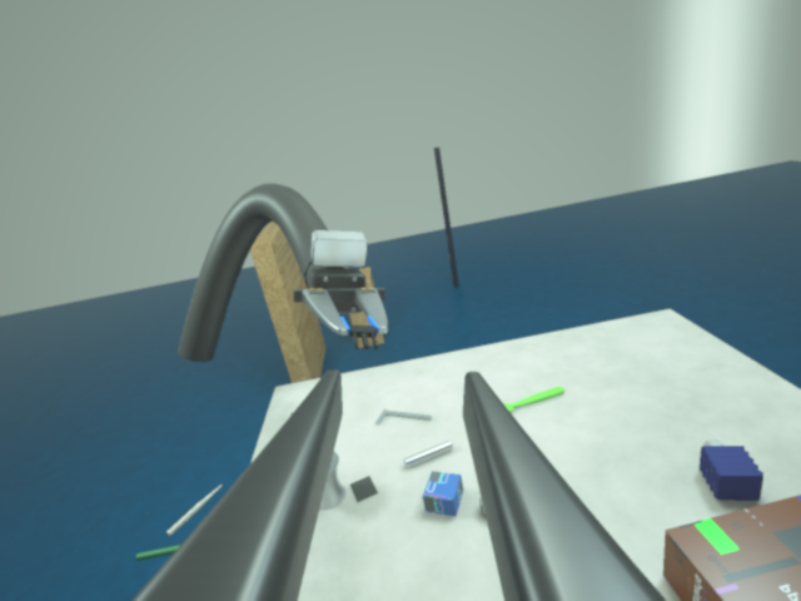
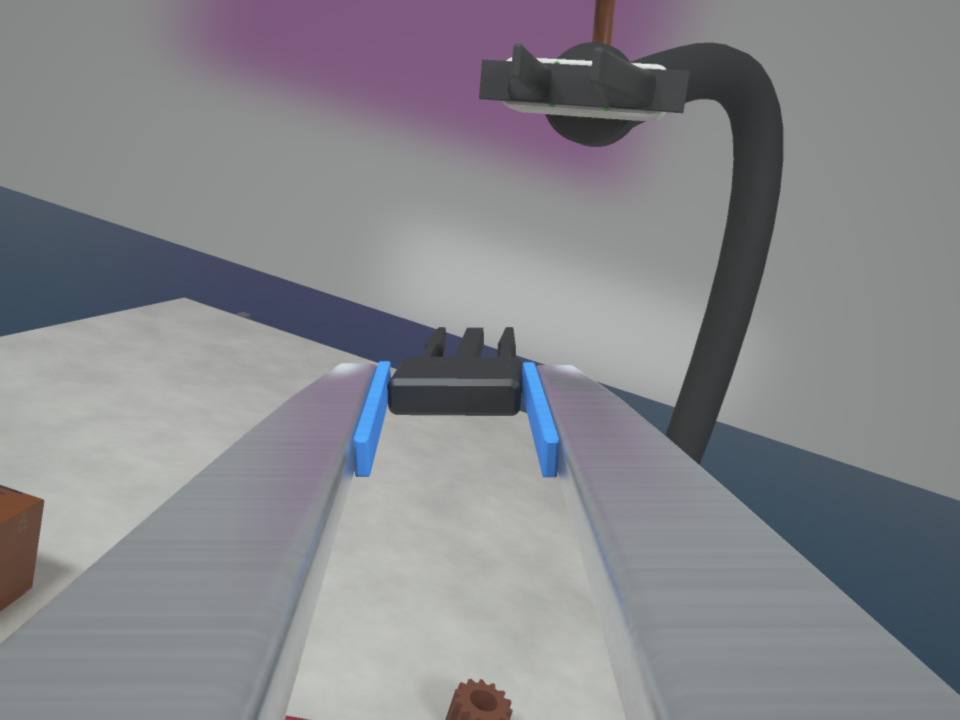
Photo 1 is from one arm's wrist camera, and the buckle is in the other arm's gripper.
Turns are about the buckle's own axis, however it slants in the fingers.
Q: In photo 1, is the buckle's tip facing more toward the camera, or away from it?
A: Toward
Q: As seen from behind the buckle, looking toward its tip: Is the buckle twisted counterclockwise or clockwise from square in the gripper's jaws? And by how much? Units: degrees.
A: 2° counterclockwise
